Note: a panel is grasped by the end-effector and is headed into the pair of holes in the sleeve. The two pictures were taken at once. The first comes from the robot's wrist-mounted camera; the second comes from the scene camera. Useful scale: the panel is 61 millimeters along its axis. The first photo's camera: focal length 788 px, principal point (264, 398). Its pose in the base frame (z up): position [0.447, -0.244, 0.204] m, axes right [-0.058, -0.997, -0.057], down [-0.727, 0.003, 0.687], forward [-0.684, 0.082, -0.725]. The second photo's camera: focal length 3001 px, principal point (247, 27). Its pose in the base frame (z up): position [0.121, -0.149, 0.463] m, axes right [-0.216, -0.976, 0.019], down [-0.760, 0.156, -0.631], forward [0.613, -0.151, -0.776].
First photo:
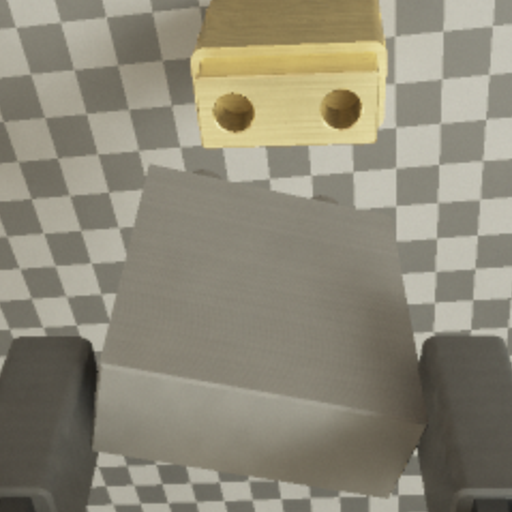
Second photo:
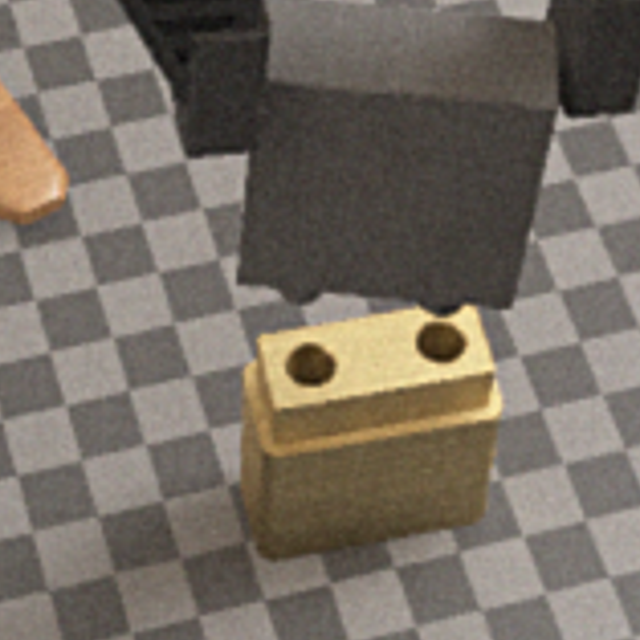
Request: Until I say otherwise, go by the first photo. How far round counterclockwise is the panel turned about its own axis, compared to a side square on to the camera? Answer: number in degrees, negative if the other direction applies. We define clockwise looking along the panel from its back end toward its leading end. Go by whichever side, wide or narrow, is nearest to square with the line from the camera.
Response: -11

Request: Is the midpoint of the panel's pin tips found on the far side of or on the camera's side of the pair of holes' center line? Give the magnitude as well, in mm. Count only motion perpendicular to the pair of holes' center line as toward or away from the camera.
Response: Far side, 5.7 mm

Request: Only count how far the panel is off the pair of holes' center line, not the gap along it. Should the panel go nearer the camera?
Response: Yes

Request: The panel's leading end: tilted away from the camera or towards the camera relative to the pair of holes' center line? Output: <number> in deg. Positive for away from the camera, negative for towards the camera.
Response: 0

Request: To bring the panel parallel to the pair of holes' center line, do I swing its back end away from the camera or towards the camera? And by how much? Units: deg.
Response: 0°

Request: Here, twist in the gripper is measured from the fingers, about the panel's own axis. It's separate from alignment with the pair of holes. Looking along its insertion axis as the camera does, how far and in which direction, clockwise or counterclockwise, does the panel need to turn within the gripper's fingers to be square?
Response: It needs to turn 14° counterclockwise in the fingers.

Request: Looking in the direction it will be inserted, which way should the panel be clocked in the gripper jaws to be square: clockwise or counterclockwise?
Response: Counterclockwise

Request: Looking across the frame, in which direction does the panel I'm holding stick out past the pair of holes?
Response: To the left.

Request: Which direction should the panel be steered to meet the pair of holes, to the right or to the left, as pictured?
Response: It should be steered to the right.

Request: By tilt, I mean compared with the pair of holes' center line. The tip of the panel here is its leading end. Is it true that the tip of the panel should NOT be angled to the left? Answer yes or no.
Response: yes

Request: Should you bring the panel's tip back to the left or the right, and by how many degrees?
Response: The right, 2°

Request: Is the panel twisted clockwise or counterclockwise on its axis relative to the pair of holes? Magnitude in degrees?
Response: Clockwise, 16°

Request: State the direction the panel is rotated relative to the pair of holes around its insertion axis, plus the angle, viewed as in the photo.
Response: clockwise, 16°

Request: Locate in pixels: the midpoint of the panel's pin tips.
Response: (263, 200)

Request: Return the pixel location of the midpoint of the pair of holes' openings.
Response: (287, 112)

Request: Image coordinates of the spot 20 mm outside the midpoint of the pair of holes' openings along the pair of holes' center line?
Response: (283, 157)

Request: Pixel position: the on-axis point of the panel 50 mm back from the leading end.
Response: (257, 382)

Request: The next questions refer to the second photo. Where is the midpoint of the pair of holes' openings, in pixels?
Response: (376, 353)

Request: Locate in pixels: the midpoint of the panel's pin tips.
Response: (369, 292)

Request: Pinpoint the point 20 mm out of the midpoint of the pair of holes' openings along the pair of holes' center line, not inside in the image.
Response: (382, 284)

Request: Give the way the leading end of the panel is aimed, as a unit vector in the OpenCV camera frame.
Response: [-0.06, 0.63, 0.77]

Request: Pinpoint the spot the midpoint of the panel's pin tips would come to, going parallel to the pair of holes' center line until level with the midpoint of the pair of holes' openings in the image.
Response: (361, 383)

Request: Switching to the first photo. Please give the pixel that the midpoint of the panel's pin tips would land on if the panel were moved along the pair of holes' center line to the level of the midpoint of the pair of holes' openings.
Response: (270, 137)
